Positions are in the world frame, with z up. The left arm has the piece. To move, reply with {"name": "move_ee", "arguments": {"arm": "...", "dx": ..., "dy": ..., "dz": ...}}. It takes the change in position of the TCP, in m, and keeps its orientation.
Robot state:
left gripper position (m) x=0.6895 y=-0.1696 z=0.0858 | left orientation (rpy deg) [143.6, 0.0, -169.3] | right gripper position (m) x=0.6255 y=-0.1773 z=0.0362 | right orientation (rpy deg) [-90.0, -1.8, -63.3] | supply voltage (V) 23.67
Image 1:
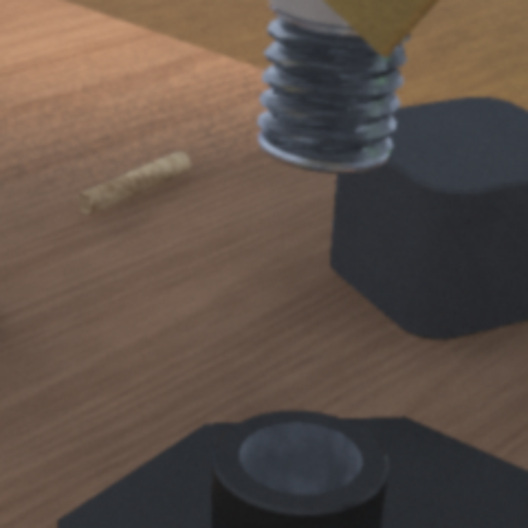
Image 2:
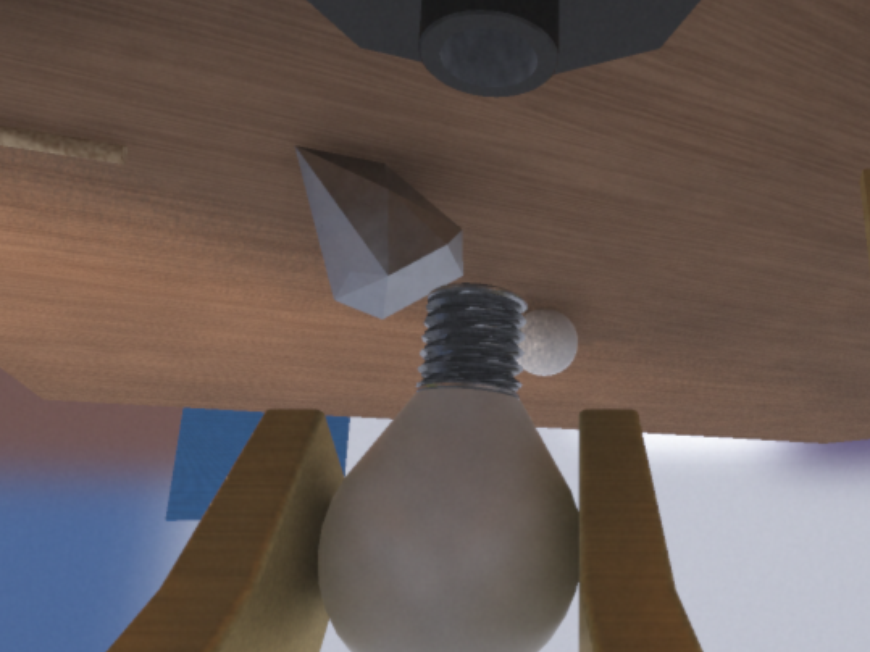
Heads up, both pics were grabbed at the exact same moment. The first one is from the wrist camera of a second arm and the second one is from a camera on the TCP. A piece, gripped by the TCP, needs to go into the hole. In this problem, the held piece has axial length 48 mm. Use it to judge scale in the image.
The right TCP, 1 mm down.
{"name": "move_ee", "arguments": {"arm": "right", "dx": 0.0000, "dy": 0.0000, "dz": -0.0010}}
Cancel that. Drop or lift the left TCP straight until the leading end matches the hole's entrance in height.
{"name": "move_ee", "arguments": {"arm": "left", "dx": 0.0000, "dy": 0.0000, "dz": -0.0383}}
